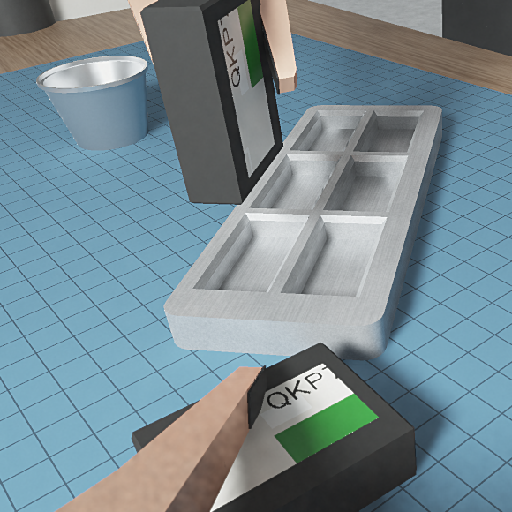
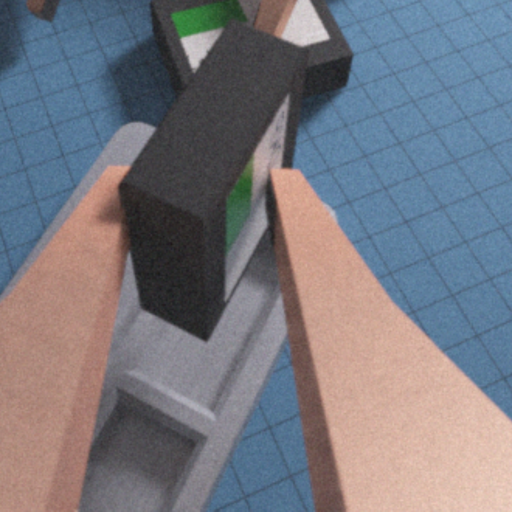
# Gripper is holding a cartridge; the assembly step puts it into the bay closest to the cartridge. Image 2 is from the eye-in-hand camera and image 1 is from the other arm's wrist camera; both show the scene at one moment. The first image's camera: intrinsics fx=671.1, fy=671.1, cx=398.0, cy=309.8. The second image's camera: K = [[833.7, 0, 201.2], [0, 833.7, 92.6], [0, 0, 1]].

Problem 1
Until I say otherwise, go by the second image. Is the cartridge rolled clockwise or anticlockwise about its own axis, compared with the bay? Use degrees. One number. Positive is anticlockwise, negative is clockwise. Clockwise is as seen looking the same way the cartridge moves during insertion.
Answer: 0.0
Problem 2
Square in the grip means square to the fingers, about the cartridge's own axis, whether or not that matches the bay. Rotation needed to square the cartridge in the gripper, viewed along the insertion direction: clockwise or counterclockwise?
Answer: Counterclockwise
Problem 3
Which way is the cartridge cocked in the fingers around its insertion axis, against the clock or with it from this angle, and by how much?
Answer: With the clock, 26.9°
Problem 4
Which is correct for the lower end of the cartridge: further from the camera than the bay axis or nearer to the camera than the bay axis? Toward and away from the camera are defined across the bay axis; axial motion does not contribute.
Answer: further
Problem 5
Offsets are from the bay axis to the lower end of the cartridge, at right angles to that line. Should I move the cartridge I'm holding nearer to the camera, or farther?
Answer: I should move it nearer.
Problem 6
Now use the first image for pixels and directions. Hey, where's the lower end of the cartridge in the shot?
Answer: (240, 174)
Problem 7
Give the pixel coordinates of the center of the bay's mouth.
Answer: (255, 248)
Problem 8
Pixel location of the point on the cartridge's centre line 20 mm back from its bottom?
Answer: (227, 111)
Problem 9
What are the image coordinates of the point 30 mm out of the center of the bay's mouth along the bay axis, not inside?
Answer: (238, 166)
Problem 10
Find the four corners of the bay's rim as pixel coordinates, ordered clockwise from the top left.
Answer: (248, 215), (303, 217), (264, 288), (200, 285)
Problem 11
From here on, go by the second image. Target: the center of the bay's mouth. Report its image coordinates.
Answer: (218, 305)
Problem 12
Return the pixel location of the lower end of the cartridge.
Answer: (218, 248)
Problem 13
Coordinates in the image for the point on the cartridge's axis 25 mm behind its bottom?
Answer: (218, 192)
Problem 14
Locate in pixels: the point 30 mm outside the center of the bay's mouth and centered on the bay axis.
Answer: (217, 252)
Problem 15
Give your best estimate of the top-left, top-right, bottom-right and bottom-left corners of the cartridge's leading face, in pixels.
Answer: (229, 169), (284, 193), (205, 339), (146, 308)
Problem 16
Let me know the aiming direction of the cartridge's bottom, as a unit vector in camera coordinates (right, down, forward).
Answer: [0.02, 0.59, 0.80]
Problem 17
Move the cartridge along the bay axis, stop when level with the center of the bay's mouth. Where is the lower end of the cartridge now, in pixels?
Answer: (218, 298)
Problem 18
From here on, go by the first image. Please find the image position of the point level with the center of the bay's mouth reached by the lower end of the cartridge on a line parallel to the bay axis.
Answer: (256, 251)
